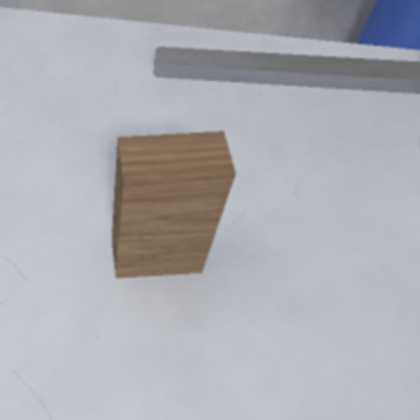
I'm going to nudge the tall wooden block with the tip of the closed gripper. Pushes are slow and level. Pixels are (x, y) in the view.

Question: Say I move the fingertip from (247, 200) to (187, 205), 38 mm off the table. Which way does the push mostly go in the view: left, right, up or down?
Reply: left

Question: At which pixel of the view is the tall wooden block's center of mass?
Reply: (164, 212)

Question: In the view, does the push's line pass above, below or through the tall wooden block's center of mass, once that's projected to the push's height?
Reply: Above it

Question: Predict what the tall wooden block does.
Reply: It slides, and turns counterclockwise by about 20° (seen from above).
